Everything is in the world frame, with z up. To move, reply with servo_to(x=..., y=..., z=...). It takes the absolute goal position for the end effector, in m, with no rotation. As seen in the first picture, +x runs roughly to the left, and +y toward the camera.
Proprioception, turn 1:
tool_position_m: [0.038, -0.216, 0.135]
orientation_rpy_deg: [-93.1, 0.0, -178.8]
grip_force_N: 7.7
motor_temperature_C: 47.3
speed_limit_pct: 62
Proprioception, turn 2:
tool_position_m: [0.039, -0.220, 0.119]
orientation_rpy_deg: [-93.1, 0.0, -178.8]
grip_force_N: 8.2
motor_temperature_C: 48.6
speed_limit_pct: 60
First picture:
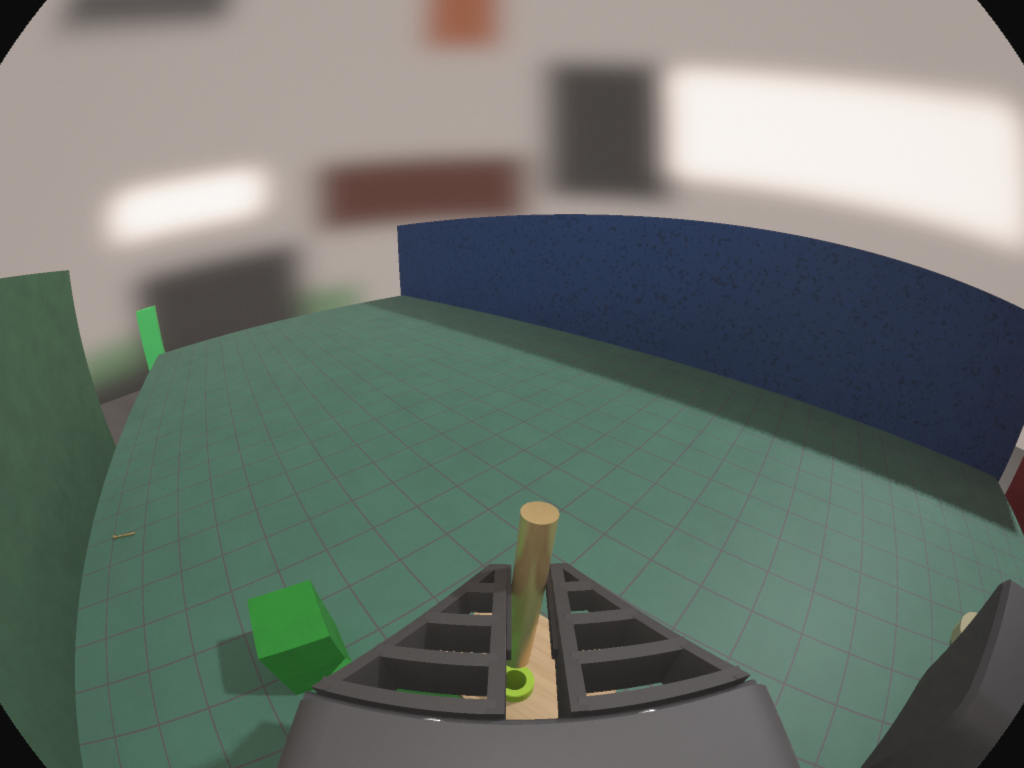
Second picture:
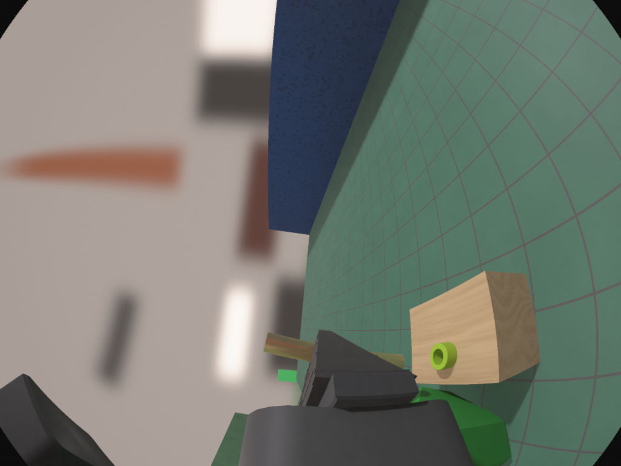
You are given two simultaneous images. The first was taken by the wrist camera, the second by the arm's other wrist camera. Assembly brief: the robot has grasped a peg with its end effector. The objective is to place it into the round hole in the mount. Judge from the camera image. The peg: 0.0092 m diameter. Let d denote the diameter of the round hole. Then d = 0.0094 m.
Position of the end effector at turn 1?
[0.038, -0.216, 0.135]

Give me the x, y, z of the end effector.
[0.039, -0.220, 0.119]

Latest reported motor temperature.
48.6 C
